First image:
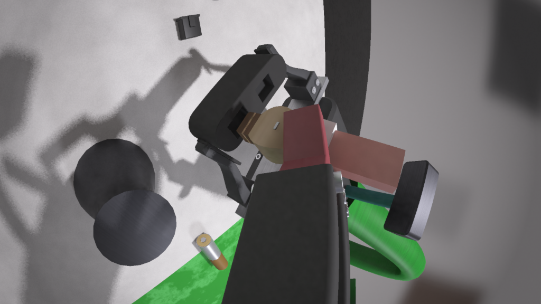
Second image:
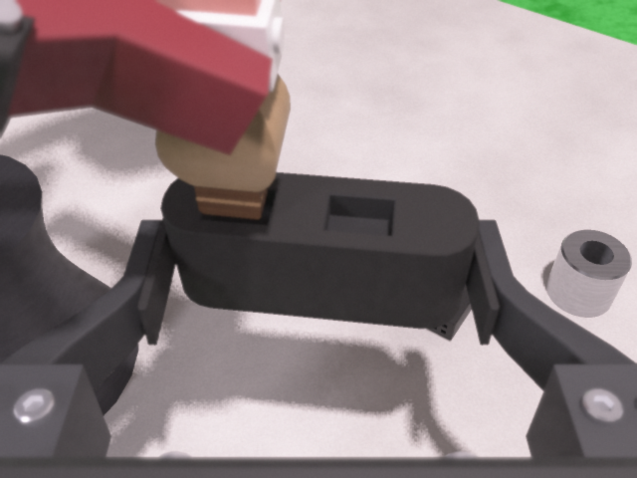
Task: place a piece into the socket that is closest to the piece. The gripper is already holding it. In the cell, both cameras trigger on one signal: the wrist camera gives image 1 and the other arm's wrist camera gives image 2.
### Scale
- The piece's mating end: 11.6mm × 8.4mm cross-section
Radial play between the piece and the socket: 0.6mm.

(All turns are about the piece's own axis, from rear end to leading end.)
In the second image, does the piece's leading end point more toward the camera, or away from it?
Away
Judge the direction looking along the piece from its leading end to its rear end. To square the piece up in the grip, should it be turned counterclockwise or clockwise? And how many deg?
5 degrees clockwise
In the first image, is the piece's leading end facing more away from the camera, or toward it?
Away
